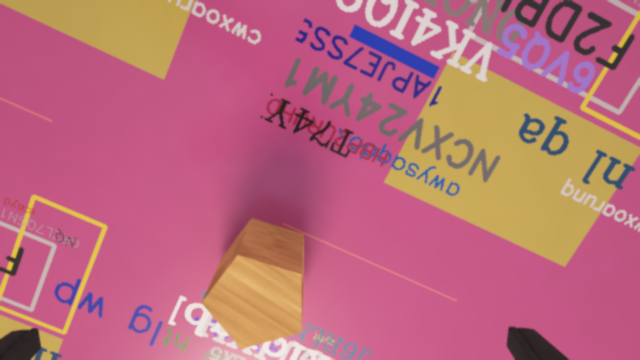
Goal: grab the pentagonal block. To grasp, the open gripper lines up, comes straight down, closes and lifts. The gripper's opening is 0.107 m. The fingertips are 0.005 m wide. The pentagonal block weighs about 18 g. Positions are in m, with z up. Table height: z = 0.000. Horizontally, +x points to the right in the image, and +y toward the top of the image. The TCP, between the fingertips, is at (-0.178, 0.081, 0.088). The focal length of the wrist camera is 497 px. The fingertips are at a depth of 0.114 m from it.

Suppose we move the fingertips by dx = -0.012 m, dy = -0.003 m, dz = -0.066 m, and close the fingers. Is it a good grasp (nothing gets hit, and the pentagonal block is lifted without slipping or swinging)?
No

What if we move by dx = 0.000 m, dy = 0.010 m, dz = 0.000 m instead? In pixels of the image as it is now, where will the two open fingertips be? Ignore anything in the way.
(34, 298) and (511, 296)
